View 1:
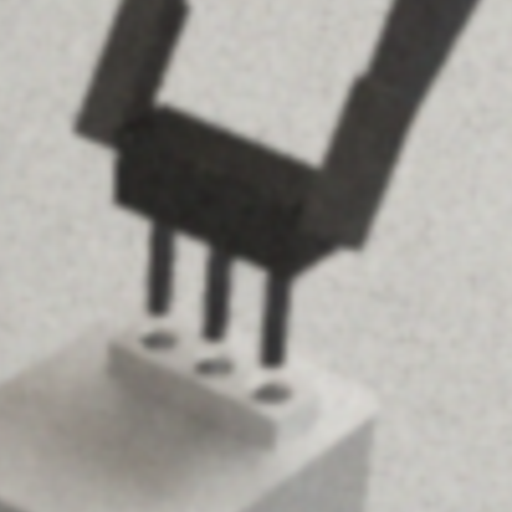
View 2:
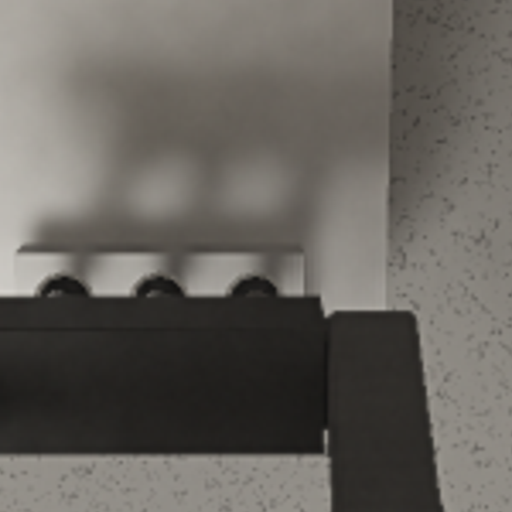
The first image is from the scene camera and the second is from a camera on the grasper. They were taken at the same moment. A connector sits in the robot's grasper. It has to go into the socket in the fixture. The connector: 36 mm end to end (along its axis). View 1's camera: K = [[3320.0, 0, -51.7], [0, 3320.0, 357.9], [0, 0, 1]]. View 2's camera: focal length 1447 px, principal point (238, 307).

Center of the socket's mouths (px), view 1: (213, 364)
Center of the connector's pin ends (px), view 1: (214, 335)
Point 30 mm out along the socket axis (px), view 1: (226, 213)
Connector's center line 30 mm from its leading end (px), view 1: (226, 182)
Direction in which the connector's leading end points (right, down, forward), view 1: [-0.02, 0.84, 0.55]
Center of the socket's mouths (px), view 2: (159, 302)
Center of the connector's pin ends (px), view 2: (157, 310)
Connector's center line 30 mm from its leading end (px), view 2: (141, 377)
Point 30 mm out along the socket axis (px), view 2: (144, 366)
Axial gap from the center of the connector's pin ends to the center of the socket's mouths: 6.0 mm
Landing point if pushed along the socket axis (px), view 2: (160, 299)
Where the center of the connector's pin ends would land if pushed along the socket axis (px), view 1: (211, 365)

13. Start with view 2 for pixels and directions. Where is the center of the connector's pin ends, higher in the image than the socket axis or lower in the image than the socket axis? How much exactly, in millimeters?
Higher, 0.5 mm

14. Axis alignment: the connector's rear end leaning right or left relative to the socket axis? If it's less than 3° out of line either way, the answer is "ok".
ok

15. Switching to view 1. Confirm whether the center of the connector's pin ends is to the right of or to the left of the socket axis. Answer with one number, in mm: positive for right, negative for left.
-0.3
